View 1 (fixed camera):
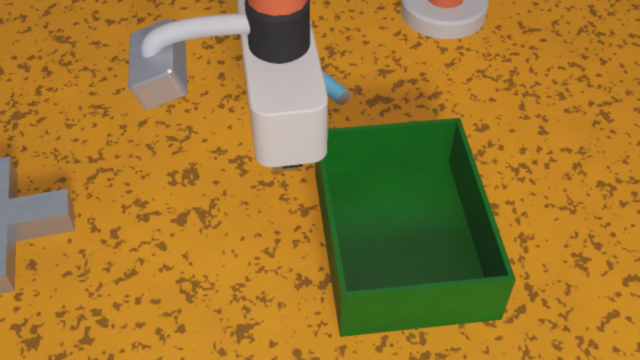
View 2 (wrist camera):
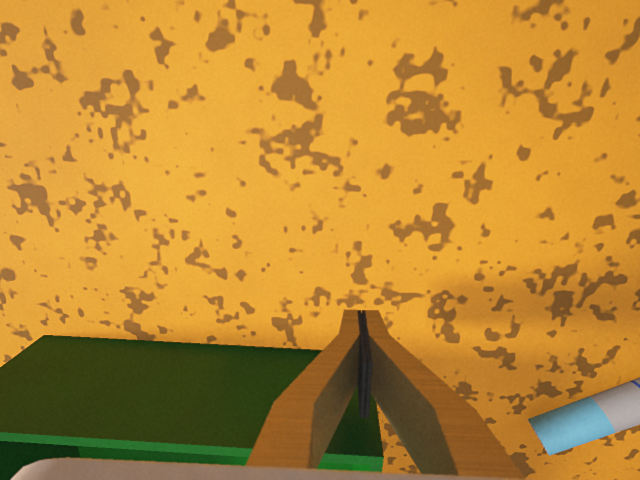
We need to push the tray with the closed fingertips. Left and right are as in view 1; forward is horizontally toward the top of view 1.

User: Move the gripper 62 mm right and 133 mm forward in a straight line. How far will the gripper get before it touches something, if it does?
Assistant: About 25 mm
